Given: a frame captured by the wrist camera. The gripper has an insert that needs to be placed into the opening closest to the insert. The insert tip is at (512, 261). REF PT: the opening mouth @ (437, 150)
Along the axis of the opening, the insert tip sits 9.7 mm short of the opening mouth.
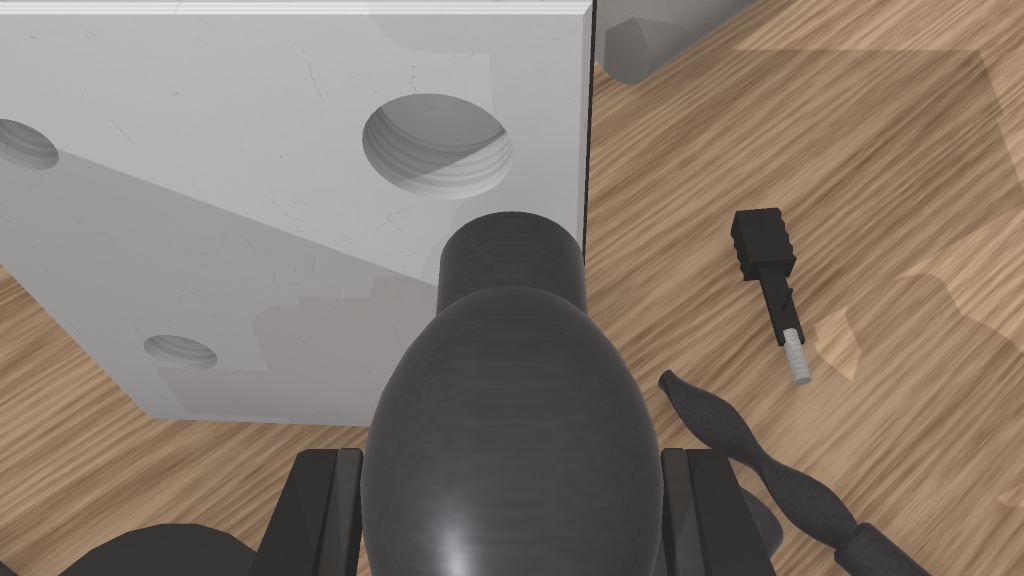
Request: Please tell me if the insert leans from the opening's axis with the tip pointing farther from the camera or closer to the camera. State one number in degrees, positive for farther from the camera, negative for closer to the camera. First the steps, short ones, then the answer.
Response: Tip at (512, 261)
30 mm back along its center line: (512, 475)
If it were straight, that would be at (494, 492)
The difference has a component of 15.7 px closer to the camera
At about 3.52 px/mm, that's 15.7 / 3.52 = 4.5 mm
Its tail end leans asin(4.5 / 30) = 9° that way, so its tip points farther from the camera
Final answer: 9

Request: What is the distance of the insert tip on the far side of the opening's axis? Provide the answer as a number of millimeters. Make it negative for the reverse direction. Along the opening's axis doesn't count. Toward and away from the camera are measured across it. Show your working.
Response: Tip at (512, 261), opening at (437, 150)
Gap along the axis ≈ 9.7 mm
Pushed straight in, it lands at (516, 202)
Its miss has a component of 41.9 px farther from the camera
Scale that way ≈ 5.21 px/mm
Offset = 41.9 / 5.21 = 8.0 mm
Final answer: 8.0

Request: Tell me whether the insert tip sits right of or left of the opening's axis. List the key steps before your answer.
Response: Tip at (512, 261), opening at (437, 150)
Gap along the axis ≈ 9.7 mm
Pushed straight in, it lands at (516, 202)
Its miss has a component of 83.8 px right
Scale that way ≈ 7.85 px/mm
Offset = 83.8 / 7.85 = 10.7 mm
Final answer: Right

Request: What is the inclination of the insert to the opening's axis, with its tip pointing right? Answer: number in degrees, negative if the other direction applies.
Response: -3
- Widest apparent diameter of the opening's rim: 152 px
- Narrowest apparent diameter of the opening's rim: 103 px
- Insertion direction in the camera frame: [0.06, -0.83, 0.56]
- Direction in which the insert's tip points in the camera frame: [0.00, -0.74, 0.67]
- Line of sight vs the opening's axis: 47°
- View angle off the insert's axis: 46°
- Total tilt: 9°
